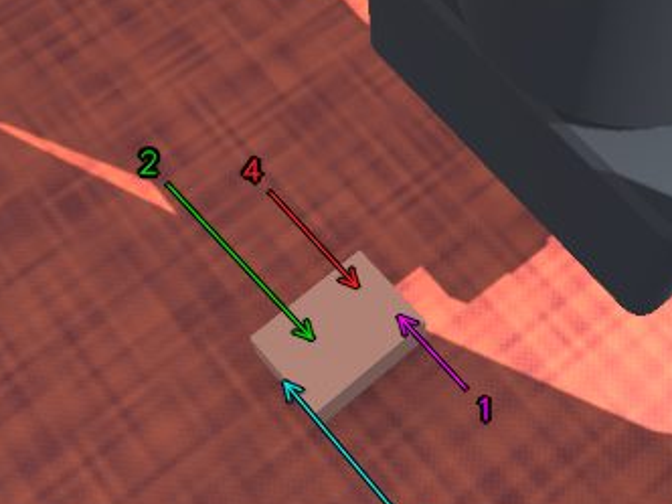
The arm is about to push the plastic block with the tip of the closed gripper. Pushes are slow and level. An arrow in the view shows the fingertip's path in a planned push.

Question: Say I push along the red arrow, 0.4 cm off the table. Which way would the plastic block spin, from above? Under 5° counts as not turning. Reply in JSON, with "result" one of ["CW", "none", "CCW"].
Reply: {"result": "CW"}
